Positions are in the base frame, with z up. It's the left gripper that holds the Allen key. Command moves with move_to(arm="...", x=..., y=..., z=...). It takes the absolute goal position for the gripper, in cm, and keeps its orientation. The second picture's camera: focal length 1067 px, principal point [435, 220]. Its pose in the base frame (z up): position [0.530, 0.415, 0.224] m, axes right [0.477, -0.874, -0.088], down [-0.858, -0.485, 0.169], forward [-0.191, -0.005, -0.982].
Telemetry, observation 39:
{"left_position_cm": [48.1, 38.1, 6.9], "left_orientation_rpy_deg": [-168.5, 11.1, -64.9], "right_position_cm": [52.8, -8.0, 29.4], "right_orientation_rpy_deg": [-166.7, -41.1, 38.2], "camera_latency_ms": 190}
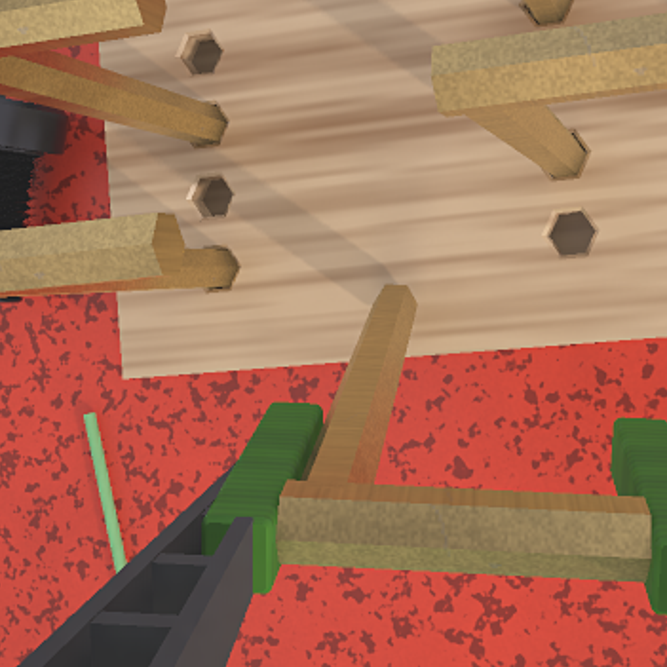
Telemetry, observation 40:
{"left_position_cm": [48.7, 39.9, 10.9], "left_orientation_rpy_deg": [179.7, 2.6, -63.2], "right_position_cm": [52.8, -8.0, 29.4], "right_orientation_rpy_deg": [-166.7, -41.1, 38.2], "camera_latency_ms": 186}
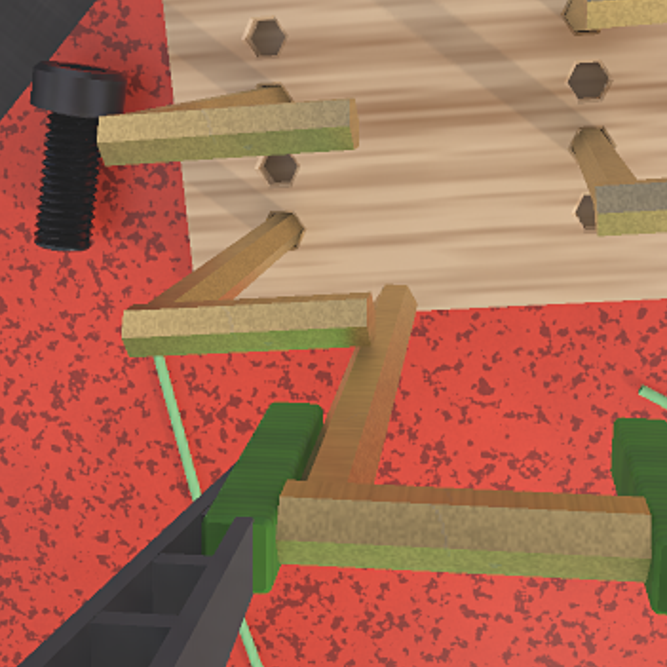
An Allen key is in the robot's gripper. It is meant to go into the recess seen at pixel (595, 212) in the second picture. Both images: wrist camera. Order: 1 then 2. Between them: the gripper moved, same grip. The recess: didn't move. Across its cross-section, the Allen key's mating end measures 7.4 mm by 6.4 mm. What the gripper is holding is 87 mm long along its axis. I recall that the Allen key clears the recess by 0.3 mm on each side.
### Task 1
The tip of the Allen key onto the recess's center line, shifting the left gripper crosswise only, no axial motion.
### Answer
move_to(arm="left", x=51.2, y=37.3, z=10.9)
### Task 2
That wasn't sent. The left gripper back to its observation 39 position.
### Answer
move_to(arm="left", x=48.1, y=38.1, z=6.9)
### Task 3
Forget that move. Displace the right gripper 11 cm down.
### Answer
move_to(arm="right", x=52.8, y=-8.0, z=18.4)
